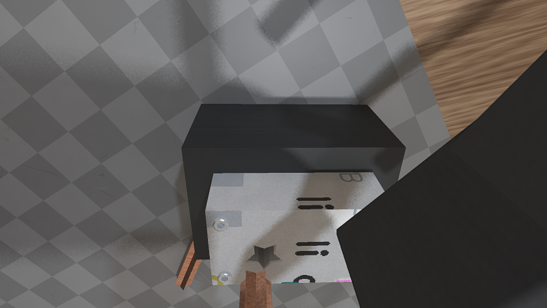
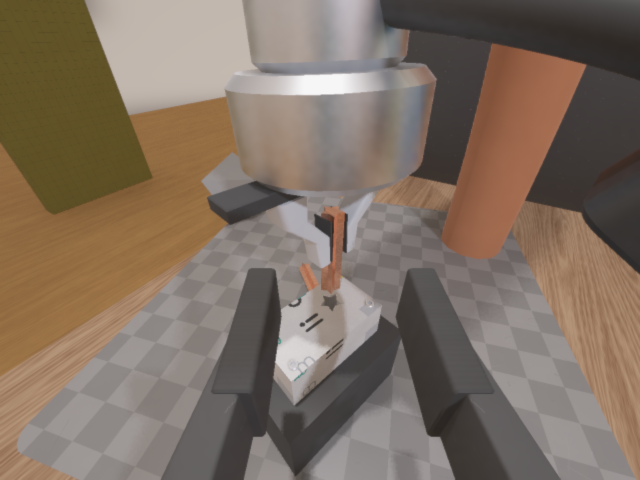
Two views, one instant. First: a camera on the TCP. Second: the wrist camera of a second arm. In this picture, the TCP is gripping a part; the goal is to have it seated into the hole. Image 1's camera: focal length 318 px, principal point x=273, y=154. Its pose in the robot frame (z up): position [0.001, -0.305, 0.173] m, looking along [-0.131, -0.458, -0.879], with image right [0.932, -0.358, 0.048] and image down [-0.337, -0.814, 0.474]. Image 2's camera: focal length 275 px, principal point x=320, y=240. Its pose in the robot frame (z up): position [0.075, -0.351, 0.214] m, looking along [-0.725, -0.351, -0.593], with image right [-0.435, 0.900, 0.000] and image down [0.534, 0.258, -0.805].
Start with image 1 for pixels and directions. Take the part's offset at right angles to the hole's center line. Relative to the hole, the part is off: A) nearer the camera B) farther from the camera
B
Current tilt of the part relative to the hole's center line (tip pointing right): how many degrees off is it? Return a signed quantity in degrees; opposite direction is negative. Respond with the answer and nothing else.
0
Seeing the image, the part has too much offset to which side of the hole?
The left
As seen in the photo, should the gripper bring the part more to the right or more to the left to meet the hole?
It should bring it more to the right.
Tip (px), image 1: x=255, y=279
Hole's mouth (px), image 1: x=264, y=256
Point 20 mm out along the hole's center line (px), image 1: x=265, y=300
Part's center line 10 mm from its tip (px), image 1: x=255, y=302
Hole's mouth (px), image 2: x=330, y=301
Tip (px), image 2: x=330, y=287
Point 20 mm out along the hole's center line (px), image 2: x=331, y=278
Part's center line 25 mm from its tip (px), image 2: x=331, y=256
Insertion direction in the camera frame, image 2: [0.00, 0.80, 0.59]
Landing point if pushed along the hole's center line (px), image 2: x=329, y=294
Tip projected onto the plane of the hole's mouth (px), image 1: x=255, y=264
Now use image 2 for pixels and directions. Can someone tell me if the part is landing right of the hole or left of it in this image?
It's landing left of it.
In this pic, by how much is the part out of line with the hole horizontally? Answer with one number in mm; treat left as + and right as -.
+0.8 mm
